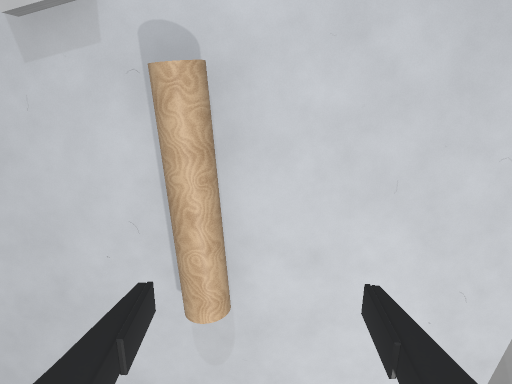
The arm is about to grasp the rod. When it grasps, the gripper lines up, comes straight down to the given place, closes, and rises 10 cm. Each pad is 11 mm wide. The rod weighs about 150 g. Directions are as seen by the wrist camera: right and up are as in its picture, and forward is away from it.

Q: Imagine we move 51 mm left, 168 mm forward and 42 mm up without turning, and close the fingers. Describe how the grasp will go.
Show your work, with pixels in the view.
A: Open fingertips: [149, 178] and [231, 179]
Their height above the table: 17 mm
Way in: clear.
The fingers overlap it by 23 mm from their tips.
Width at the pads: 39 mm
Once gripped, the pads press on it about 5° from head-on.
Weight: about 150 g
Center of mass: [194, 198], 15 mm horizontally from the middle of where it's gripped
The pads can hold that.
Answer: It's held firmly, and lifts cleanly.
